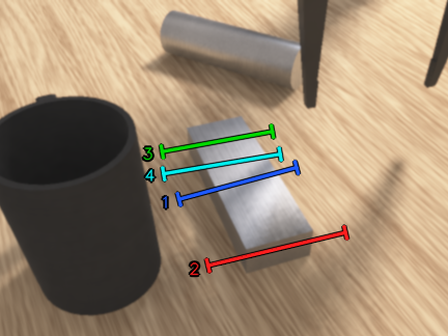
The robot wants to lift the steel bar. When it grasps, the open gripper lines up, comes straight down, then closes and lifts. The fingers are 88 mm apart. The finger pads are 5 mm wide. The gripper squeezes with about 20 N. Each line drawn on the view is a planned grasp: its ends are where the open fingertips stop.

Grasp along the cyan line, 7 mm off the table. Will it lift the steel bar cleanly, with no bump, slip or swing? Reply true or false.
false
